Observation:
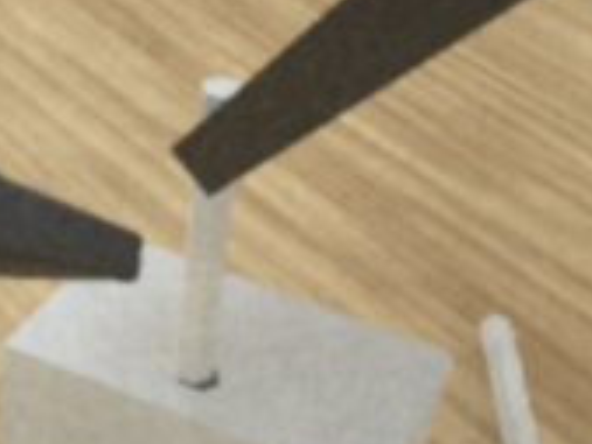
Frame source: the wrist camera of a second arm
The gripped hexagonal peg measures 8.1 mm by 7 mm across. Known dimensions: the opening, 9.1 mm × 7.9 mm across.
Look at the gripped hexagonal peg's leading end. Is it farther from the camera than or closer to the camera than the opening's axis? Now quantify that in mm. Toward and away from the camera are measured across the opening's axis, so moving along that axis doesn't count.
Farther, 0.6 mm

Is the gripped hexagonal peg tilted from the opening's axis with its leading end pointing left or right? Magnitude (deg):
Right, 2°

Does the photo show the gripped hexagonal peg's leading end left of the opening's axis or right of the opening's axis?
Left

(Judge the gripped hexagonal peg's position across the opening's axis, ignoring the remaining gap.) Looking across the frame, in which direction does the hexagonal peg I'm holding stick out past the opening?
To the left.

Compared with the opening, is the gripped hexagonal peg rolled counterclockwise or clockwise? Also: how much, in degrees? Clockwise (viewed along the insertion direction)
Can't tell exactly from this view: probably between 19° clockwise and 13° counterclockwise. A closer look or another angle would help.

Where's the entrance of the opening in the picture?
[199, 375]

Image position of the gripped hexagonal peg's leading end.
[192, 371]

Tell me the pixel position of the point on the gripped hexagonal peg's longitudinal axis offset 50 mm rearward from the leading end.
[217, 145]

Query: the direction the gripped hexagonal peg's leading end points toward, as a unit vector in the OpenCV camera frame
[-0.05, 0.80, 0.60]

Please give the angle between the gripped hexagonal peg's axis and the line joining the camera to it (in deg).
52°

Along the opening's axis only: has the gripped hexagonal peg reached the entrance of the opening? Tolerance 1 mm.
Yes

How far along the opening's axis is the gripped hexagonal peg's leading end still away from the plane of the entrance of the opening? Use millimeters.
0.3 mm

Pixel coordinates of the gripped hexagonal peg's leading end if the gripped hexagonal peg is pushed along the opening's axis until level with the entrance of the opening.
[192, 372]

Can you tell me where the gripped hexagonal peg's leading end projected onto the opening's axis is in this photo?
[199, 374]

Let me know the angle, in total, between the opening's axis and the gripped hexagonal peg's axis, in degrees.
2°
